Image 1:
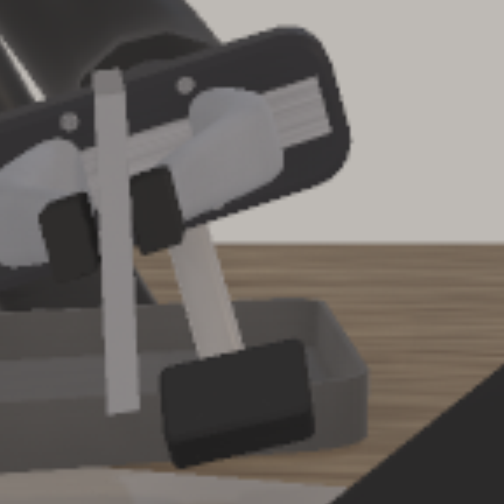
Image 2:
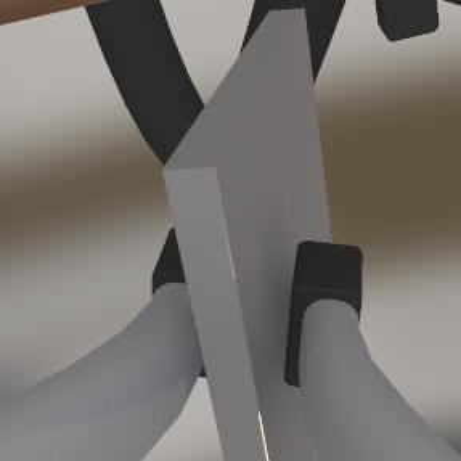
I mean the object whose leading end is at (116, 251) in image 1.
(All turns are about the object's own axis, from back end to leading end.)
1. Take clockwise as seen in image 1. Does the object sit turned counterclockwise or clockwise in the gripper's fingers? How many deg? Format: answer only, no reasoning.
Clockwise, 12°
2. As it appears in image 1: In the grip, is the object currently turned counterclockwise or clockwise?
Clockwise
